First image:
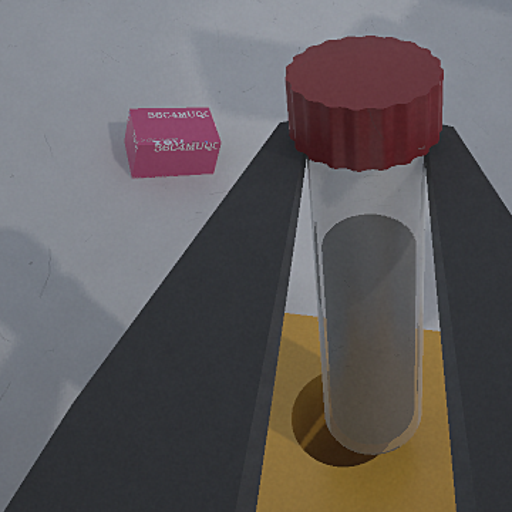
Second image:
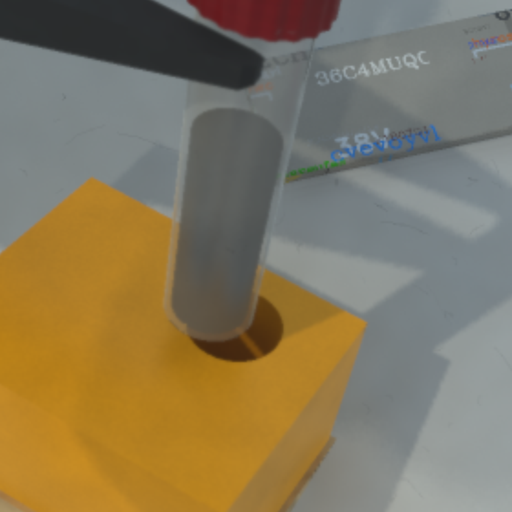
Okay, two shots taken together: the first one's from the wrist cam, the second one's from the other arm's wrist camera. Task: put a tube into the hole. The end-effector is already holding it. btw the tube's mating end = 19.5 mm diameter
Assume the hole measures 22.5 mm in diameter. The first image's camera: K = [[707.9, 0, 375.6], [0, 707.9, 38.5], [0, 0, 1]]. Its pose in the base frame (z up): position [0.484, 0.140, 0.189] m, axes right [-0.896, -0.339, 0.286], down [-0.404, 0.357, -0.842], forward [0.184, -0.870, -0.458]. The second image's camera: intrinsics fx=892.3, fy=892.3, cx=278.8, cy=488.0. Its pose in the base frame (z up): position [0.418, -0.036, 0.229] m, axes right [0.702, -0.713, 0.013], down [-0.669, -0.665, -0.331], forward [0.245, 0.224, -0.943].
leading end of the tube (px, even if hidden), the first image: x=373, y=411
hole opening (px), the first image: x=344, y=414
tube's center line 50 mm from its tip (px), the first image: x=368, y=214
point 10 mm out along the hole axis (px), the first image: x=345, y=382
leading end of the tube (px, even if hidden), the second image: x=208, y=310
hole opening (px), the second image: x=234, y=323
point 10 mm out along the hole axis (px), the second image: x=239, y=292
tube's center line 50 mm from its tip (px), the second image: x=243, y=101
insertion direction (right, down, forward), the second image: [-0.15, 0.53, 0.84]
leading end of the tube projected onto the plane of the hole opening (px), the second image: x=206, y=333
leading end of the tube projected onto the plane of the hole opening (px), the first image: x=372, y=434
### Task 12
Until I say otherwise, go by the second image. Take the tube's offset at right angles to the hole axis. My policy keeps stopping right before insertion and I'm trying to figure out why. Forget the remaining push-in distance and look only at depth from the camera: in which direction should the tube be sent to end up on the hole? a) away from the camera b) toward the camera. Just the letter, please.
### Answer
a
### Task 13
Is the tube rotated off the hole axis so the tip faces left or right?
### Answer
left
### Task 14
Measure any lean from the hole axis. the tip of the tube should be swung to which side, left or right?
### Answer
right
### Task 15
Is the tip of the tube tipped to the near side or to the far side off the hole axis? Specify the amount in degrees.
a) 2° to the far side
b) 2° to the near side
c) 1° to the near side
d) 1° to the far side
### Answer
b
